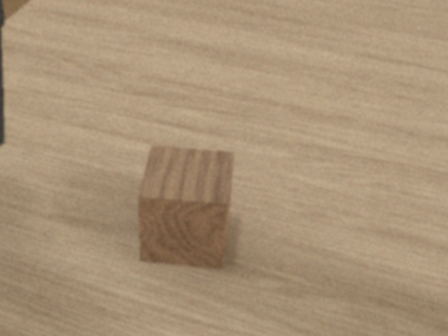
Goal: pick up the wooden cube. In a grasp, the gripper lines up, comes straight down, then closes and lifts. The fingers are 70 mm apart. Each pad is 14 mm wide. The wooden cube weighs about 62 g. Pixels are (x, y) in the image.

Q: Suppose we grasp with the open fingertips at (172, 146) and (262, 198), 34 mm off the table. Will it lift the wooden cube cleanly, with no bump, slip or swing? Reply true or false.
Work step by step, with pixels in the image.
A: Way in: clear.
The fingers overlap it by 13 mm from their tips.
They meet a corner or a slope.
That's too steep for friction to hold.
Answer: false
